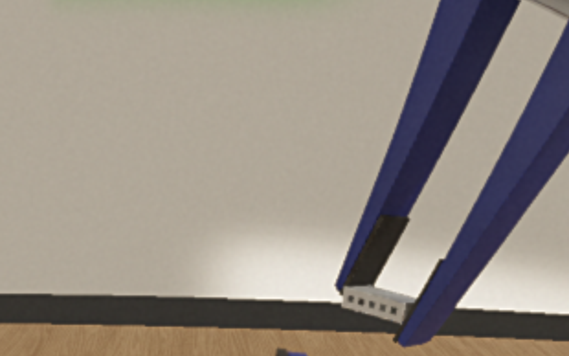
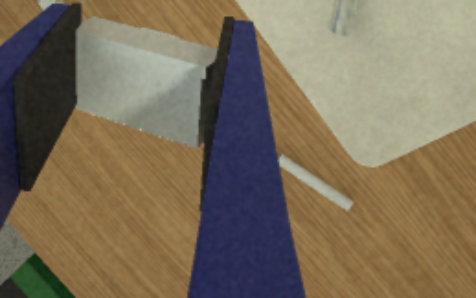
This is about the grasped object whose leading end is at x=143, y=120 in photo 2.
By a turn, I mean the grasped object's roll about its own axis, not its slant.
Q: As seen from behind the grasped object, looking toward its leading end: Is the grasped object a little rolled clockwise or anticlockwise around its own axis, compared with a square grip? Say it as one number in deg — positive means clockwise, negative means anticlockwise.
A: 23
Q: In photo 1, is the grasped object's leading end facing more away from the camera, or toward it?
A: Toward
